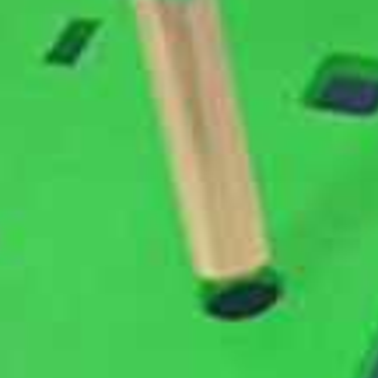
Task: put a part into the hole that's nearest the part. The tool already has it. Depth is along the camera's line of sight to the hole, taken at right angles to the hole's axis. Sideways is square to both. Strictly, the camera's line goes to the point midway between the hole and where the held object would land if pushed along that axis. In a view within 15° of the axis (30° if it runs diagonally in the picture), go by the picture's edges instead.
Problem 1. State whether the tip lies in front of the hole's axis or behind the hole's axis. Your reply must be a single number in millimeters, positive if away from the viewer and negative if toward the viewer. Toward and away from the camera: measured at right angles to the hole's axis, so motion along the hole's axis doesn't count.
-1.0
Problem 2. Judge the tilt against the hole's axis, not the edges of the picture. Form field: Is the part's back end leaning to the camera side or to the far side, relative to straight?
The back end leans 20° to the far side.
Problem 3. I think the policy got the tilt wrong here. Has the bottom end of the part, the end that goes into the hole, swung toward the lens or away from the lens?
toward
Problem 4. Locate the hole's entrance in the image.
(240, 287)
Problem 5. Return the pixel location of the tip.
(231, 260)
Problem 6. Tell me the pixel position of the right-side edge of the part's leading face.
(267, 252)
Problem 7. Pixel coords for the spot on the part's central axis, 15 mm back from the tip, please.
(204, 138)
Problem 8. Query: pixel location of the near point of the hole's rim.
(248, 315)
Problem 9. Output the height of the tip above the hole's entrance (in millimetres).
5.5
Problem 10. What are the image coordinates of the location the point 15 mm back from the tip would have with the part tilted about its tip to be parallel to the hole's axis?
(205, 165)
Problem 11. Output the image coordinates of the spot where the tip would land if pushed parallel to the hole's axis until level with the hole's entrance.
(241, 293)
